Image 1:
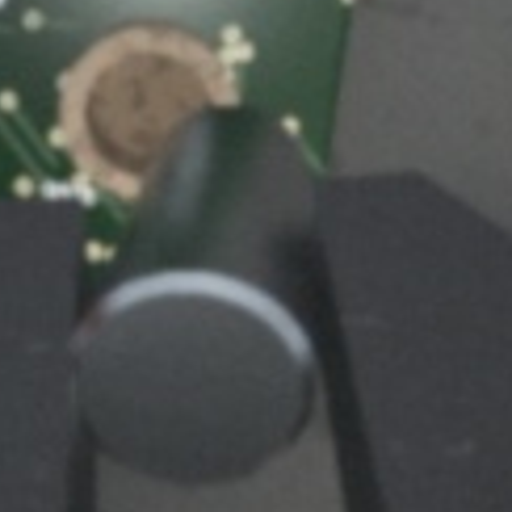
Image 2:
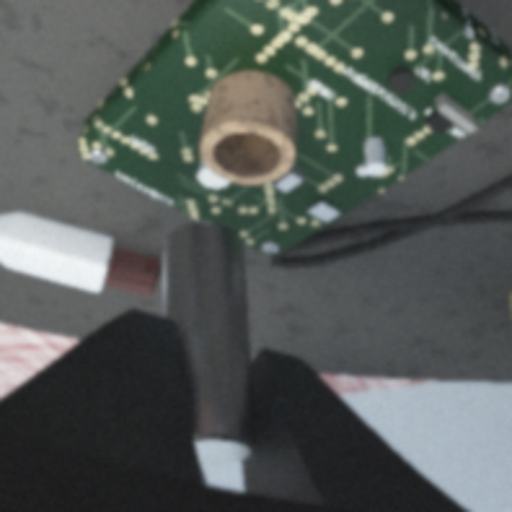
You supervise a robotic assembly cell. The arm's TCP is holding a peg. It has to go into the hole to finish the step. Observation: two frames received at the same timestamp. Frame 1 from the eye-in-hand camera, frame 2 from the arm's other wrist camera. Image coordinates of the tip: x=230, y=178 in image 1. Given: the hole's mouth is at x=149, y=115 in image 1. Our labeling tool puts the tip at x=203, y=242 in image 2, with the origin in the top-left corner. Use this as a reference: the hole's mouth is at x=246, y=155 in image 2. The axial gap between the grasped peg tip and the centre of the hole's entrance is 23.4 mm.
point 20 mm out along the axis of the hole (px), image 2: x=236, y=243
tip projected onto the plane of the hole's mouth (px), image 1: x=216, y=131
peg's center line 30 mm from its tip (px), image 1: x=199, y=340
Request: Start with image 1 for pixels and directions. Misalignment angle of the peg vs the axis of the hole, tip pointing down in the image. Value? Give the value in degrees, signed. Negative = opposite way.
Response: -6
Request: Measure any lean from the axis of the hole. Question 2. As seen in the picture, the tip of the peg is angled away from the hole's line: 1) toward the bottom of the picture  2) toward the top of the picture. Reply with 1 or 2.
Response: 2
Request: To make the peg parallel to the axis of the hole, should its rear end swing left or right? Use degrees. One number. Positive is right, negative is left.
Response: +7
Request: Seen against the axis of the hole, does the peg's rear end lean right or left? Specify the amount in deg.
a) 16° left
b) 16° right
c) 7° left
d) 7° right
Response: c
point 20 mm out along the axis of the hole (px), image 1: x=146, y=151
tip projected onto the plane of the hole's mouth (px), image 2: x=219, y=137
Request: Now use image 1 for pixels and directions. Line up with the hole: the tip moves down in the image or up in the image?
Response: up
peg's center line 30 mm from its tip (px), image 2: x=206, y=414
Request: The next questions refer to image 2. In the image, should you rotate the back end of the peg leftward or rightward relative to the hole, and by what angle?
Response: Leftward, 9°
